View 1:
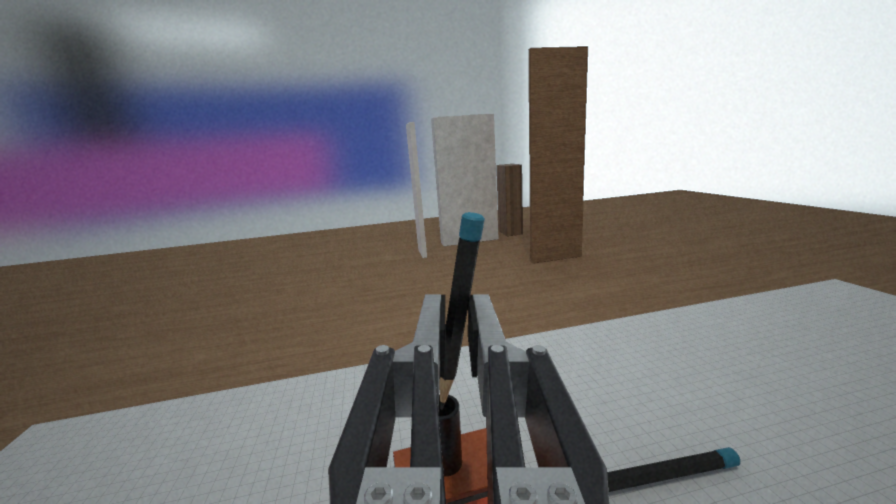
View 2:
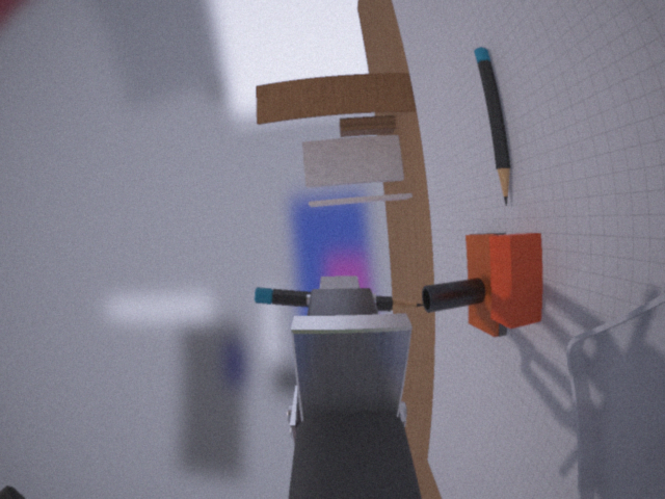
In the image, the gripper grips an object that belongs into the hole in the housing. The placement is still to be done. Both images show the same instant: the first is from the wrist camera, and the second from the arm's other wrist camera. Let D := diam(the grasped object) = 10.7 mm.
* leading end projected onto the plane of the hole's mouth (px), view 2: (430, 304)
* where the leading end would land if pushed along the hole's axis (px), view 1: (442, 416)
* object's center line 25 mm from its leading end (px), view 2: (390, 304)
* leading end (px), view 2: (423, 305)
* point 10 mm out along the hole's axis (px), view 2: (413, 301)
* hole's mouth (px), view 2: (426, 299)
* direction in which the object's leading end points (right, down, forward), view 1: [-0.13, 0.92, 0.36]
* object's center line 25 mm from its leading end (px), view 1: (447, 373)

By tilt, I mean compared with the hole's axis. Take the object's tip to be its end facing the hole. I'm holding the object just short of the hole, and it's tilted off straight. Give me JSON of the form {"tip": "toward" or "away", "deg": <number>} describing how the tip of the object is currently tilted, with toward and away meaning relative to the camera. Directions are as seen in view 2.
{"tip": "away", "deg": 5}

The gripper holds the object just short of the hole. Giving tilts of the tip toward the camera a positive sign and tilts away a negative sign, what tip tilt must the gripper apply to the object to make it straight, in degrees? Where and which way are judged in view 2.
+5°

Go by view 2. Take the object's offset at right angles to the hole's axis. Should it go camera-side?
No.

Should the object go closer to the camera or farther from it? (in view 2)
Farther
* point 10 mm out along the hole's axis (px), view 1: (441, 392)
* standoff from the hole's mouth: 5.6 mm

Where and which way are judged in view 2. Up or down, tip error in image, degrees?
Down 9°

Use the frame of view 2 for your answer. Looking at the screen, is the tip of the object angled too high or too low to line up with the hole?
Too low

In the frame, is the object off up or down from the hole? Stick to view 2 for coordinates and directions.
down
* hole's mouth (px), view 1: (442, 405)
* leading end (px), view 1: (441, 408)

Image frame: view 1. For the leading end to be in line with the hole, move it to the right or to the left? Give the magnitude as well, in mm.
right, 0.6 mm
